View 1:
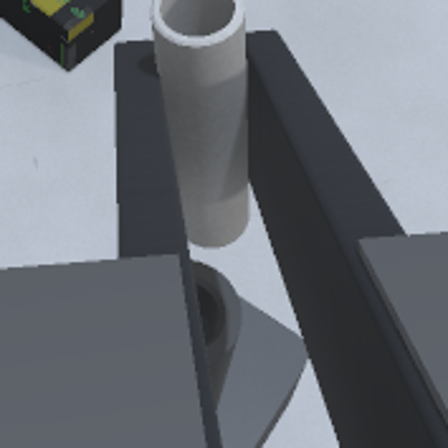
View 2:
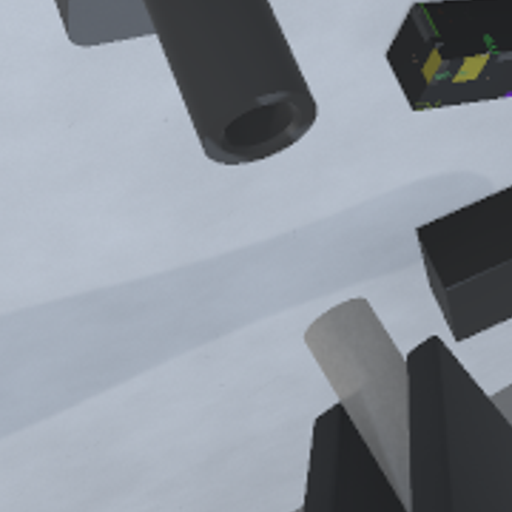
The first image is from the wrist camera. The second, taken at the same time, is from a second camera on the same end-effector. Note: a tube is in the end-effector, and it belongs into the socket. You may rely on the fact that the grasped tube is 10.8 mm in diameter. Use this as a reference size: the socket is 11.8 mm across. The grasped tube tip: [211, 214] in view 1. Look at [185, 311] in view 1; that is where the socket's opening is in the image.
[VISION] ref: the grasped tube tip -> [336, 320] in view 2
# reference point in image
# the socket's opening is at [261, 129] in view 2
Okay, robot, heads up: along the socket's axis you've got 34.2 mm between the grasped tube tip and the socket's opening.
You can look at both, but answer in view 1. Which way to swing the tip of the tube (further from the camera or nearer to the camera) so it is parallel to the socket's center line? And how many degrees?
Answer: 0°
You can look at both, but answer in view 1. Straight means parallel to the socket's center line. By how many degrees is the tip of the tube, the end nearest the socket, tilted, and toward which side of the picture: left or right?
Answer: 8° to the right
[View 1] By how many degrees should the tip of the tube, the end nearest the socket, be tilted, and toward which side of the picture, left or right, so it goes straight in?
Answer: 8° to the left
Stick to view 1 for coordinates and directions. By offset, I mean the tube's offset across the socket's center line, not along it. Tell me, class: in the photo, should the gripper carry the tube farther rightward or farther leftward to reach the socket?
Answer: It should carry it farther leftward.
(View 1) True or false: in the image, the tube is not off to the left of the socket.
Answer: True
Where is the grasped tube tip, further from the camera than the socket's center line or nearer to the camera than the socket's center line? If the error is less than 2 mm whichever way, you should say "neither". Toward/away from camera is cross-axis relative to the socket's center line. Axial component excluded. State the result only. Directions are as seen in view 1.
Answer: neither
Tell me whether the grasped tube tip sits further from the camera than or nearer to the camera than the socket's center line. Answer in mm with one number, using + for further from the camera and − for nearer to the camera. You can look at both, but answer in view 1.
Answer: -0.3
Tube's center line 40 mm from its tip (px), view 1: [199, 37]
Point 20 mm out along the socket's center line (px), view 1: [195, 256]
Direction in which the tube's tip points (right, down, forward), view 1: [0.08, 0.65, 0.76]
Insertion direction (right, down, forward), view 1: [-0.05, 0.62, 0.78]
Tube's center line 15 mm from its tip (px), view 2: [389, 406]
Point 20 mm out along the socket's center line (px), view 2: [307, 236]
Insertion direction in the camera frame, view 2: [-0.40, -0.80, 0.45]
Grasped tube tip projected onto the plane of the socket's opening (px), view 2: [254, 131]
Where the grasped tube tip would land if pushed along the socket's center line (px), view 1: [190, 315]
